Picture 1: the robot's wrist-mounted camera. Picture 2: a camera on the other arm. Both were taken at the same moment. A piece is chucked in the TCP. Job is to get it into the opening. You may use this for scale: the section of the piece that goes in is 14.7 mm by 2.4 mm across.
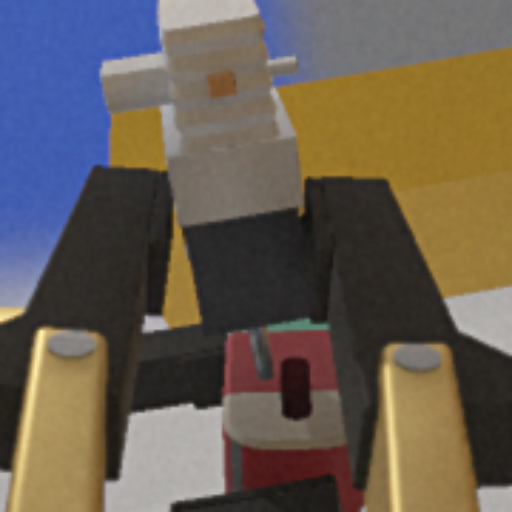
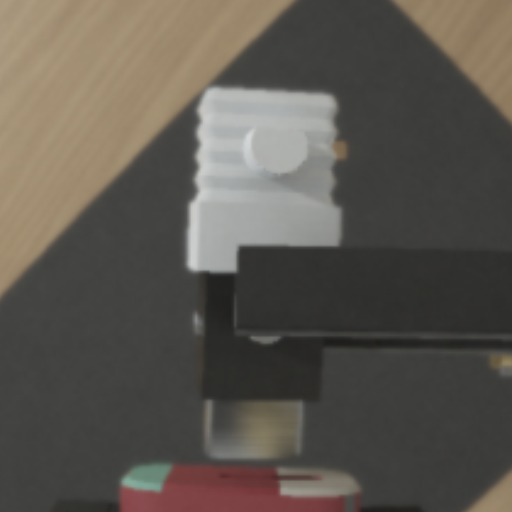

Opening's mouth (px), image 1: (295, 387)
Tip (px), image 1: (261, 354)
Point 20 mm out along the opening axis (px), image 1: (295, 270)
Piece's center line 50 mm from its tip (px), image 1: (210, 34)
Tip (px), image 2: (252, 456)
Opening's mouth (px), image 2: (270, 477)
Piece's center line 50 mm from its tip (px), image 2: (265, 123)
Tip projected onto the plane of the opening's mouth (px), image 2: (251, 481)
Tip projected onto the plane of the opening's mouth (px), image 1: (261, 376)
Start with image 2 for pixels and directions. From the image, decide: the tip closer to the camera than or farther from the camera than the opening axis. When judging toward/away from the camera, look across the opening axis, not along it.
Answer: Closer
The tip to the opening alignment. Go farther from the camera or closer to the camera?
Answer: Farther
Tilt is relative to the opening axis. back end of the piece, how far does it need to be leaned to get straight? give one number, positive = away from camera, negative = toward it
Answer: +6°
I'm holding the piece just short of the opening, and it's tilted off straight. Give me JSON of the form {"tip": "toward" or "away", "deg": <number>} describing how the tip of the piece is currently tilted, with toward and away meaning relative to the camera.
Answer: {"tip": "away", "deg": 6}
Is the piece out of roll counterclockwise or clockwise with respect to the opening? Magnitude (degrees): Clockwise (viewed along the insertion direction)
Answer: Counterclockwise, 7°
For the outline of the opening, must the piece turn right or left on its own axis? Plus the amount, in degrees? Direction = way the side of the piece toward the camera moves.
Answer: Left, 7°
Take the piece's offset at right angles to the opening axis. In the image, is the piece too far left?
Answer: Yes
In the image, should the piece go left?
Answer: No
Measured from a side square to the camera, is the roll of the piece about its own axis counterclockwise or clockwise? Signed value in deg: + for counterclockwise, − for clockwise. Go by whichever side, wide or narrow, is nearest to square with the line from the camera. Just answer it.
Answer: 8
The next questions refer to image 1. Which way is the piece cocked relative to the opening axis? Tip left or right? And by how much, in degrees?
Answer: Right, 6°
